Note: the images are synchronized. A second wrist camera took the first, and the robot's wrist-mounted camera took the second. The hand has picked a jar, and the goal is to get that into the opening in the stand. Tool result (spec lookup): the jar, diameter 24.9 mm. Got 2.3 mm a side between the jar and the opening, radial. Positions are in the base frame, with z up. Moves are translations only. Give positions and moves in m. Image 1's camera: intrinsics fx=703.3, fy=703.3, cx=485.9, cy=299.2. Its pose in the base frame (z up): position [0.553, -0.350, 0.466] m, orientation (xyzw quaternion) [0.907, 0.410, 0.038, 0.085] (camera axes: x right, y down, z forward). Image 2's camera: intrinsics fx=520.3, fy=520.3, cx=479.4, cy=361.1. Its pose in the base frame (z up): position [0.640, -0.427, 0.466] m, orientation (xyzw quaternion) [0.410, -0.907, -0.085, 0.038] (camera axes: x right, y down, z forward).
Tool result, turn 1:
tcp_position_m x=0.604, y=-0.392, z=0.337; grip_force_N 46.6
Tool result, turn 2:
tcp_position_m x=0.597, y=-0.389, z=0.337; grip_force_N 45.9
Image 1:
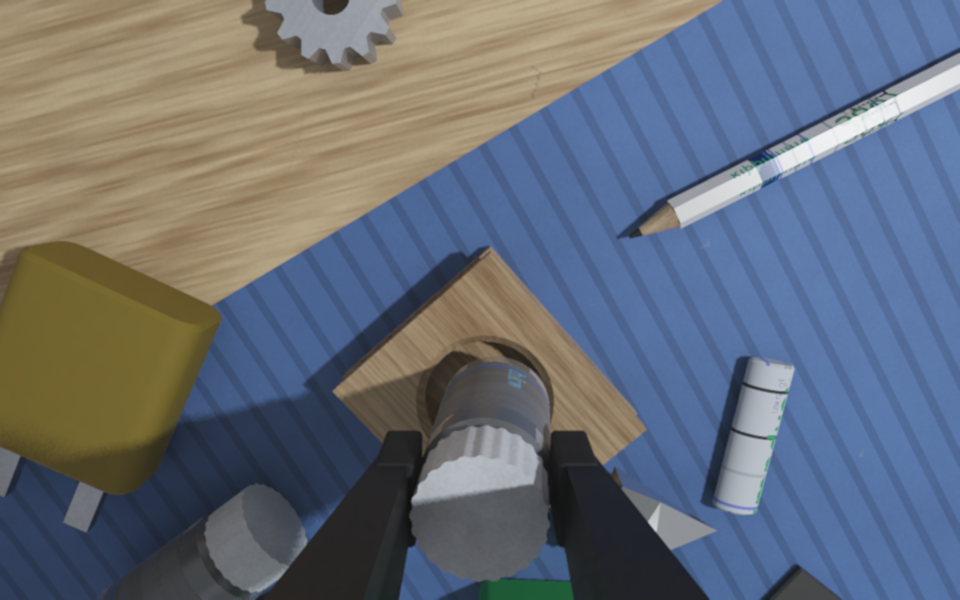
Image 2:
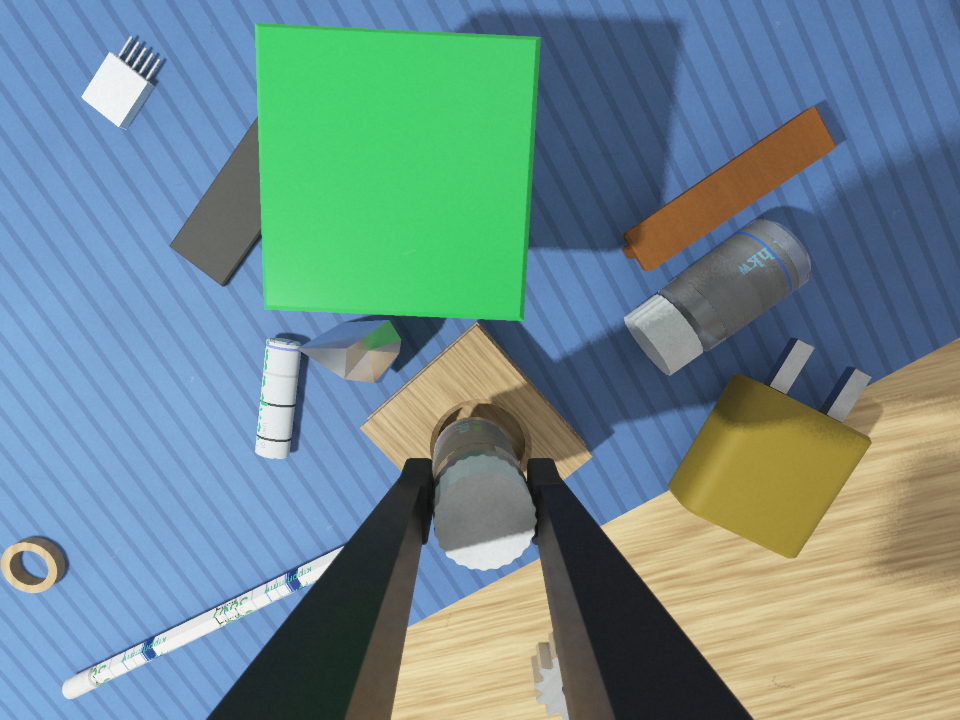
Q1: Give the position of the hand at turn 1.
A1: x=0.604, y=-0.392, z=0.337
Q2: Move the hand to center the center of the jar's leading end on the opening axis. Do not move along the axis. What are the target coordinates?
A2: x=0.596, y=-0.392, z=0.337
